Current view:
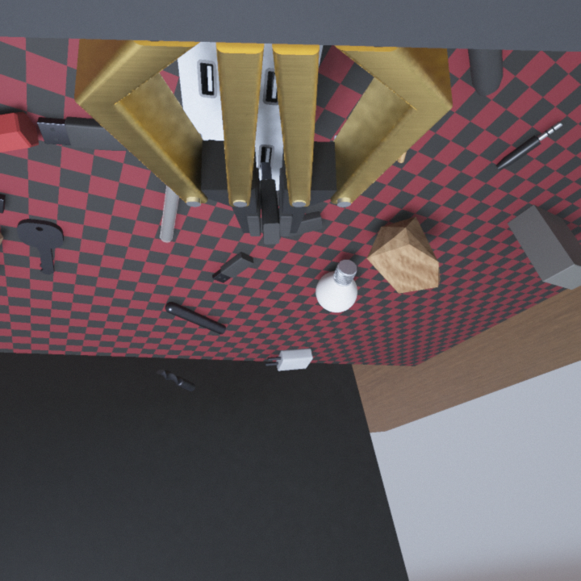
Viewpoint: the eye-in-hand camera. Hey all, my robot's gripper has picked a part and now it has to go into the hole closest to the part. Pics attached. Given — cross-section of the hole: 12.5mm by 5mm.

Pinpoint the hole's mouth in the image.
(265, 157)

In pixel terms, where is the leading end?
(265, 172)

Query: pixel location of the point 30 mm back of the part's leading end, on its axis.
(270, 220)

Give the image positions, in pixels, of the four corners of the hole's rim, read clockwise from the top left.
(261, 146), (272, 147), (269, 168), (259, 167)

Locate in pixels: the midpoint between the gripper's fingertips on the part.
(269, 214)

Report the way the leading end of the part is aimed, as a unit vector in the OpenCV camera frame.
[-0.10, -0.85, 0.51]

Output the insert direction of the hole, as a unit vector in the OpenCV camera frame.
[-0.04, -0.85, 0.52]

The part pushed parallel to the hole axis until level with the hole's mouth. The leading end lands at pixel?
(265, 160)

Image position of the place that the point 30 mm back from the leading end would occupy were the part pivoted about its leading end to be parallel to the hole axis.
(265, 220)

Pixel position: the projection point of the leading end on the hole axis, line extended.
(265, 170)

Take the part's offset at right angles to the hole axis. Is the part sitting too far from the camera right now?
Yes

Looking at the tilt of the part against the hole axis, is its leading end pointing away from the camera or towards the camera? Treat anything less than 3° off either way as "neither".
neither

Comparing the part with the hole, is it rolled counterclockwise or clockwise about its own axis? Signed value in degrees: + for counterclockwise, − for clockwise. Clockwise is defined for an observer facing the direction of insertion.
+5.7

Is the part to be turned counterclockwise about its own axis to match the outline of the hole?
no

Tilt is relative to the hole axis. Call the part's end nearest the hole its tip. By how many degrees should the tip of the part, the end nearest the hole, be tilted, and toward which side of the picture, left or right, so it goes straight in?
3.7° to the right

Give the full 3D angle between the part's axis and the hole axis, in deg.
3.7°
